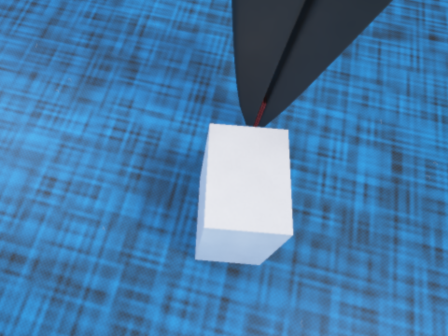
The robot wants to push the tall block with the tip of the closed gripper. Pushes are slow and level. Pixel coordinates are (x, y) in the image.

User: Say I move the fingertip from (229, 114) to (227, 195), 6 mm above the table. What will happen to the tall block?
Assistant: It slides along with almost no turn.
